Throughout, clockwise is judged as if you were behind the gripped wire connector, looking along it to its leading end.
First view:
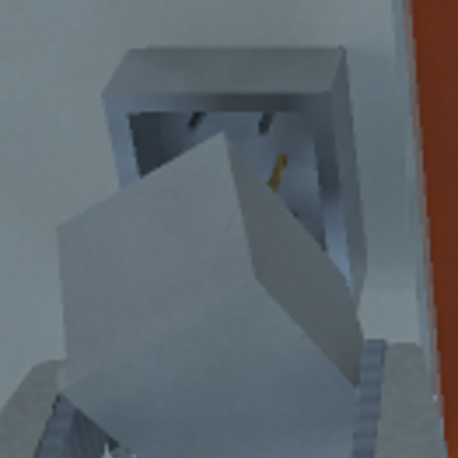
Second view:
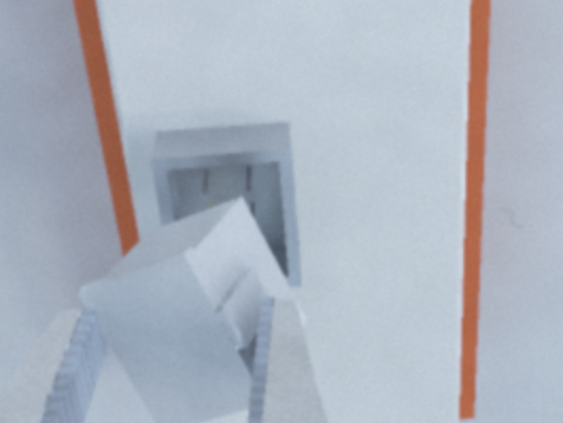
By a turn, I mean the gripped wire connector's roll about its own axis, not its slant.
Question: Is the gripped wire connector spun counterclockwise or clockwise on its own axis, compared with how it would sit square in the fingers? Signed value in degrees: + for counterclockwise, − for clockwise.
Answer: 24
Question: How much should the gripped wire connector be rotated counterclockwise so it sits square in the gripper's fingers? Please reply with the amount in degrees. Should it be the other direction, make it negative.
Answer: -24
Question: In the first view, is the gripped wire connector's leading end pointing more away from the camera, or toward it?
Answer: Away
